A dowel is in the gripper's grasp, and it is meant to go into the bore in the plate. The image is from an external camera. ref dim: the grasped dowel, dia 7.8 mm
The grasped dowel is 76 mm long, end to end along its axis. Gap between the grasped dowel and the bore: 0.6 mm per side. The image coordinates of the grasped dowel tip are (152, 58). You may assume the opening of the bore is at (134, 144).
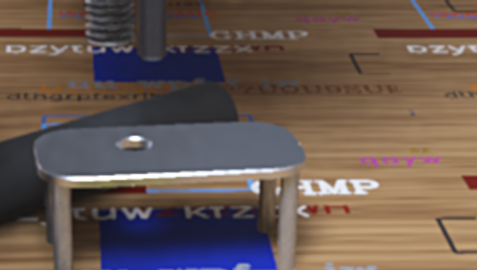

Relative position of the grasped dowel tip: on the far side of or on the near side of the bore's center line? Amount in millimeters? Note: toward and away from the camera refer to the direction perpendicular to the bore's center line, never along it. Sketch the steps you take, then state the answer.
Tip at (152, 58), bore at (134, 144)
Gap along the axis ≈ 21.6 mm
Pushed straight in, it lands at (152, 134)
Its miss has a component of 9.3 px to the far side
Scale that way ≈ 1.32 px/mm
Offset = 9.3 / 1.32 = 7.0 mm
So: Far side, 7.0 mm

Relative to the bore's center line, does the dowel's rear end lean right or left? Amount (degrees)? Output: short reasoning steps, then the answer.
Tip at (152, 58)
10 mm back along its center line: (151, 20)
If it were straight, that would be at (152, 21)
The difference has a component of 0.2 px left
At about 3.79 px/mm, that's 0.2 / 3.79 = 0.1 mm
Its rear end leans asin(0.1 / 10) = 1° that way, so its tip points right
So: Left, 1 deg

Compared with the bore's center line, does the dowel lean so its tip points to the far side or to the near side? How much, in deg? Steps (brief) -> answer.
Tip at (152, 58)
10 mm back along its center line: (151, 20)
If it were straight, that would be at (152, 21)
The difference has a component of 0.8 px to the far side
At about 1.1 px/mm, that's 0.8 / 1.1 = 0.7 mm
Its rear end leans asin(0.7 / 10) = 4° that way, so its tip points to the near side
So: Near side, 4 deg
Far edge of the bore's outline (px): (134, 137)
